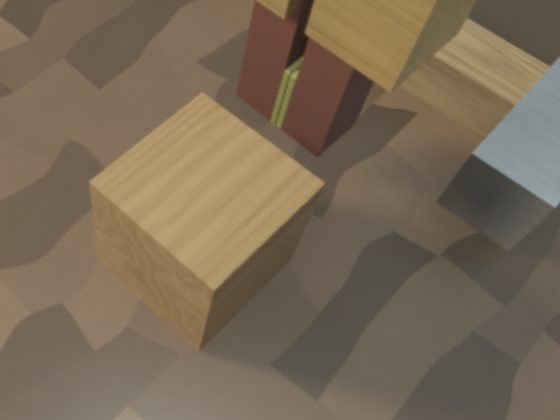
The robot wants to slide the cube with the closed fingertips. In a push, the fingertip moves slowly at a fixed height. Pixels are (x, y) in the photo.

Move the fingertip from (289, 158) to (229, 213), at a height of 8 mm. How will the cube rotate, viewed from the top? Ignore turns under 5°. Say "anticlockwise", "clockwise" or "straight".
straight
